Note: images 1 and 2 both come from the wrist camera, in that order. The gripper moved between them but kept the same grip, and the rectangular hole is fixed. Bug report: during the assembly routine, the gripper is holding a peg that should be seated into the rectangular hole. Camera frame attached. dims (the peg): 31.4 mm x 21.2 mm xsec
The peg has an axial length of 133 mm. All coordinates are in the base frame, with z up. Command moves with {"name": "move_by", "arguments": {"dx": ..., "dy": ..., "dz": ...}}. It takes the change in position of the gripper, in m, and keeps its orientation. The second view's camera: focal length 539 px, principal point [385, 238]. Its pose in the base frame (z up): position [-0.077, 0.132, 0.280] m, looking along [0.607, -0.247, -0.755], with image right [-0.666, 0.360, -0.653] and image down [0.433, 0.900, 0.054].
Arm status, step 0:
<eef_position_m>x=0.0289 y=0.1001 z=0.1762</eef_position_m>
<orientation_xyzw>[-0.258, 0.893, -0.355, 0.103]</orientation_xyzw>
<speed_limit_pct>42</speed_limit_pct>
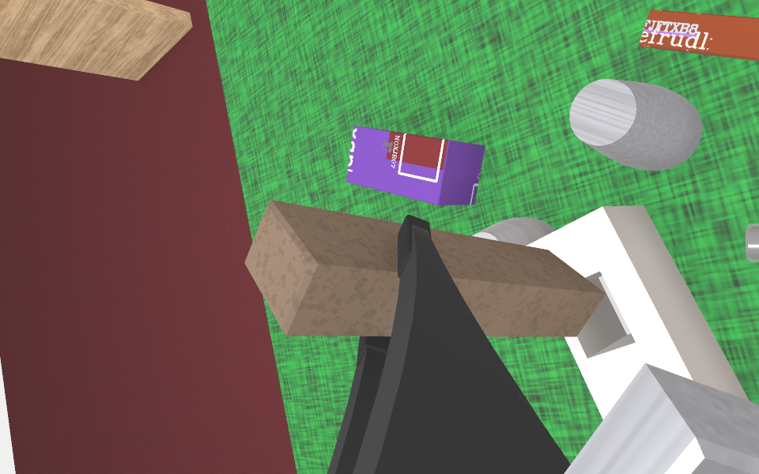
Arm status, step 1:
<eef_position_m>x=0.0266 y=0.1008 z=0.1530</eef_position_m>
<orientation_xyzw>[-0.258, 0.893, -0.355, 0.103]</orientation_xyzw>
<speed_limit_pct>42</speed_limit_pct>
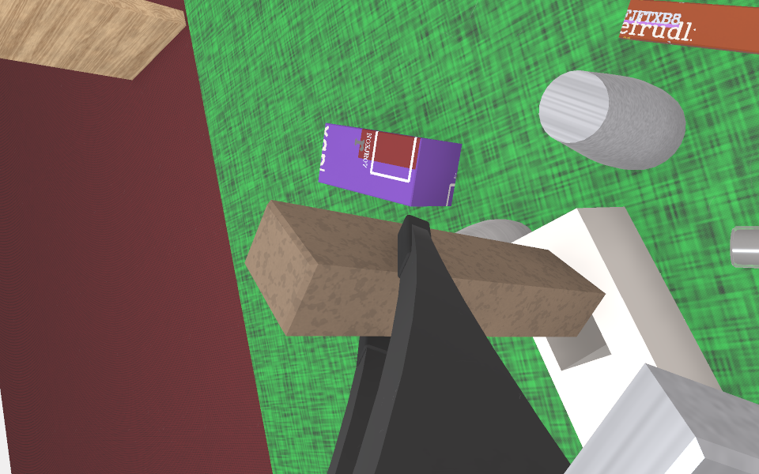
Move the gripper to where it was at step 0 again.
{"name": "move_by", "arguments": {"dx": 0.0023, "dy": -0.0007, "dz": 0.0232}}

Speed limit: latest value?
42%
